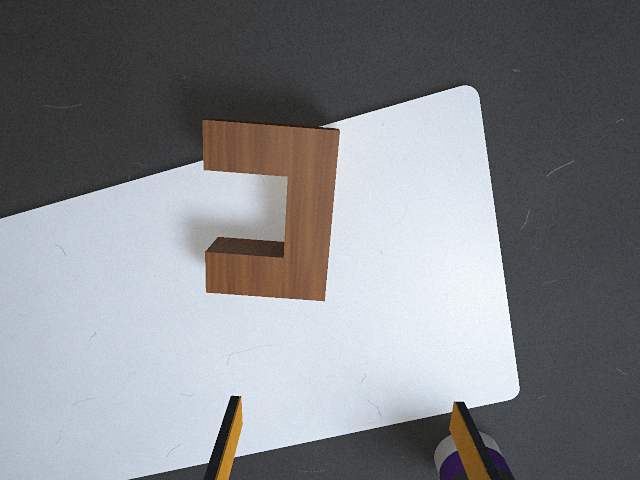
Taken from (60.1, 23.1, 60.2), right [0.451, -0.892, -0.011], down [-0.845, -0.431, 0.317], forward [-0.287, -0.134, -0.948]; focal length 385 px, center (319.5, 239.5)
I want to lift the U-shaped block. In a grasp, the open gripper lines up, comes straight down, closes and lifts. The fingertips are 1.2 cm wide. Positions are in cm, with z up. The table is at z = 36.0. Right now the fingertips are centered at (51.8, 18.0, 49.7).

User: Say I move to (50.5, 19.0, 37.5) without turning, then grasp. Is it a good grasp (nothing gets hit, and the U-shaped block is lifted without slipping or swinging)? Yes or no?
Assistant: No
